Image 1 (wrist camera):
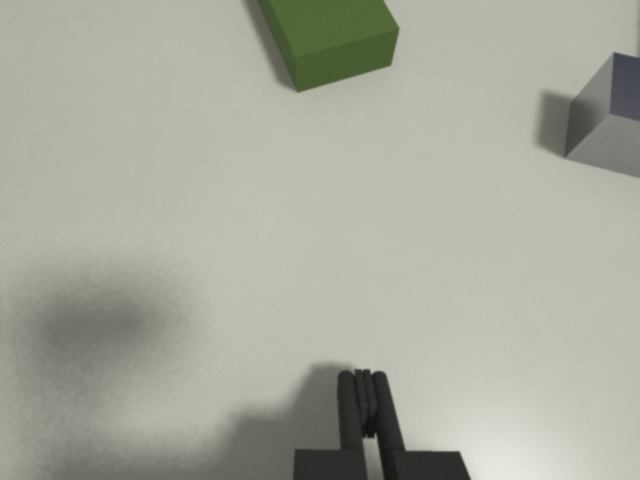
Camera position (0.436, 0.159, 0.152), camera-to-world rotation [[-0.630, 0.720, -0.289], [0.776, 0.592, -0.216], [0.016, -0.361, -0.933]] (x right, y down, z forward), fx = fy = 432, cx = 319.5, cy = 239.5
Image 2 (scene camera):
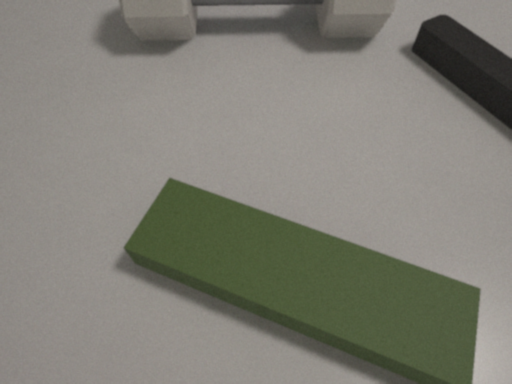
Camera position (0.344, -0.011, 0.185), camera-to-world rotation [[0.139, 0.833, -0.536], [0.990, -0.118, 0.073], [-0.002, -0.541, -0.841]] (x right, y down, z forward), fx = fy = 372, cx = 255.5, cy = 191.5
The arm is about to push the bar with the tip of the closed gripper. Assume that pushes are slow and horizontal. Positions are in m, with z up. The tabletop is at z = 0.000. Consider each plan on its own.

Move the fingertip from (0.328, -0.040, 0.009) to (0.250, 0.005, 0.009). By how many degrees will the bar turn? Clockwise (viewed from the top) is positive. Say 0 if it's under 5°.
33

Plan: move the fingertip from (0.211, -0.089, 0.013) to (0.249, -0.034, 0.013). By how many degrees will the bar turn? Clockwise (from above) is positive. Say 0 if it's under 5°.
0

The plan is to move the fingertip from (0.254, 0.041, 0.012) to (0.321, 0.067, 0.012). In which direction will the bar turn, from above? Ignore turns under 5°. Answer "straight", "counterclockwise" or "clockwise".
clockwise

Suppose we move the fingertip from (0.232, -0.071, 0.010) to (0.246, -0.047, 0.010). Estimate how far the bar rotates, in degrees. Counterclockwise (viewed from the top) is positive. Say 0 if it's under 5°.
0

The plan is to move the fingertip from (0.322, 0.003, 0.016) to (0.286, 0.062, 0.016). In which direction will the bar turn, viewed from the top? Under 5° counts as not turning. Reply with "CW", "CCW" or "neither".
CCW

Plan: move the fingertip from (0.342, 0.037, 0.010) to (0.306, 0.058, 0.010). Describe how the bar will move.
It slides, and turns counterclockwise by about 15° (seen from above).

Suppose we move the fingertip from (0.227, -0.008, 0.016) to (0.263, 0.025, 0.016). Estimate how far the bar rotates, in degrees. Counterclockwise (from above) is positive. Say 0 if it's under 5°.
0

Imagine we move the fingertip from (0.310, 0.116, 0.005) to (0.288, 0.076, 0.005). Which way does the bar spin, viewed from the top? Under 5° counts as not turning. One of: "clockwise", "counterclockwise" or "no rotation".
no rotation

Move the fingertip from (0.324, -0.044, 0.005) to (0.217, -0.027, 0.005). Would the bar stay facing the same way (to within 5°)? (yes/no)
no

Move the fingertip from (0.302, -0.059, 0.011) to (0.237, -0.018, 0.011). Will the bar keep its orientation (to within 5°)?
No

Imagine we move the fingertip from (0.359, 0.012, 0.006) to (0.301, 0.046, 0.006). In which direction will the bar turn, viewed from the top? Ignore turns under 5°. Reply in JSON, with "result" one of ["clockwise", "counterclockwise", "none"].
{"result": "counterclockwise"}

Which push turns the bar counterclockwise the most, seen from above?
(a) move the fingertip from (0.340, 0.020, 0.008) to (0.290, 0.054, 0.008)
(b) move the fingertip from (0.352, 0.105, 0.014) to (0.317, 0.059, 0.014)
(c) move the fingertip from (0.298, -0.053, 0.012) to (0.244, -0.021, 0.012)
(a)

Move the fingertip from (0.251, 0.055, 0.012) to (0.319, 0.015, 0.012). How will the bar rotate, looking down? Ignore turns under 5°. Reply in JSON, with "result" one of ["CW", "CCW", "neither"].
{"result": "CW"}
